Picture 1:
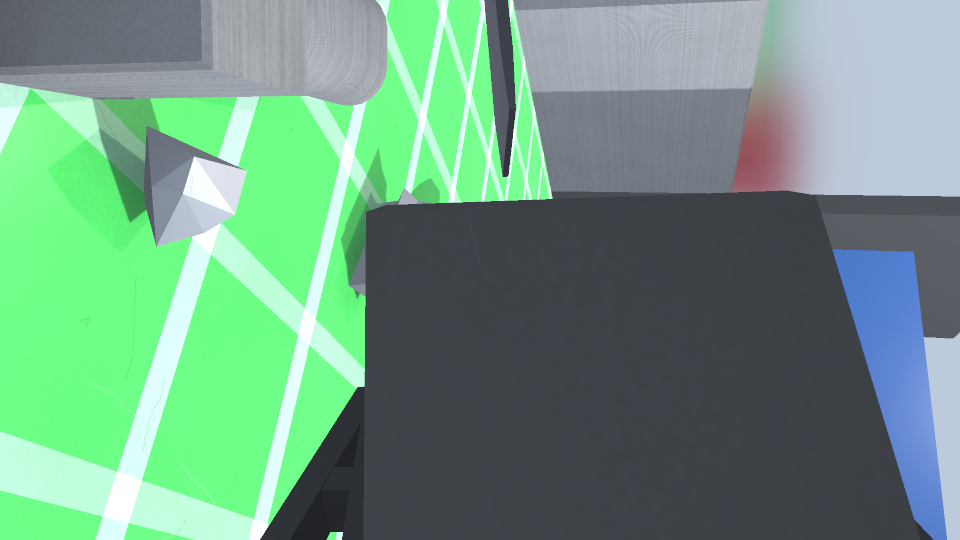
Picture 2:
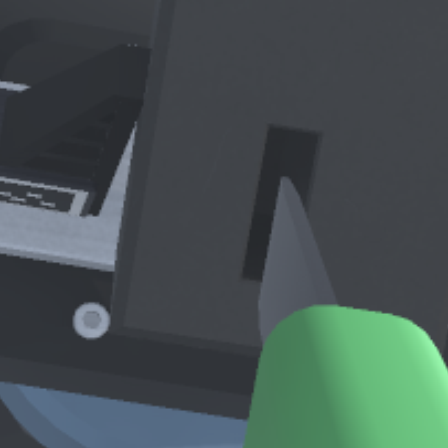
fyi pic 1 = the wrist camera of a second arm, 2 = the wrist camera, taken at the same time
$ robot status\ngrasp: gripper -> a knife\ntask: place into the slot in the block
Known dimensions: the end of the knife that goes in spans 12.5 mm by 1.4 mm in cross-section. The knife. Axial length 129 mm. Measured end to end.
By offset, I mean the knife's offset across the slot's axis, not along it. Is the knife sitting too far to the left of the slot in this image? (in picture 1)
Yes
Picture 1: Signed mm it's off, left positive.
2 mm
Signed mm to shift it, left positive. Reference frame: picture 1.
-2 mm
